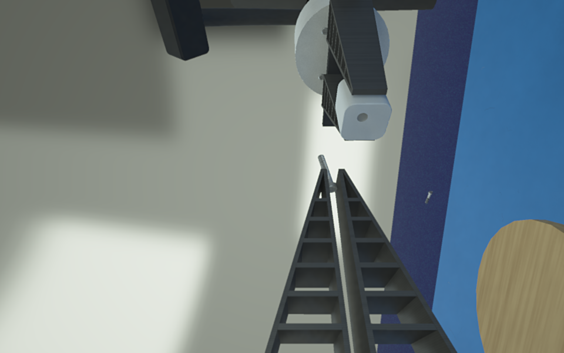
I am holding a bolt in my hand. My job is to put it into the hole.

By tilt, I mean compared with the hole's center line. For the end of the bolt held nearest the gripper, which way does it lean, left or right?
right
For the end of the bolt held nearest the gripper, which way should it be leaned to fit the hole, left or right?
left
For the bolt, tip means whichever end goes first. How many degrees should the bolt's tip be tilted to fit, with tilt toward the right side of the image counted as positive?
9°
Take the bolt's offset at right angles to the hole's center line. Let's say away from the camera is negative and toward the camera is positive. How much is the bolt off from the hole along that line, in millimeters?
-21.3 mm
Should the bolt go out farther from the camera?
No
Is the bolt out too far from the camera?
Yes
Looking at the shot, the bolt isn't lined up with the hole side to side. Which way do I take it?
Right
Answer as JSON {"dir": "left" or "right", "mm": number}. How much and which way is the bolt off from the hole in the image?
{"dir": "left", "mm": 25.7}
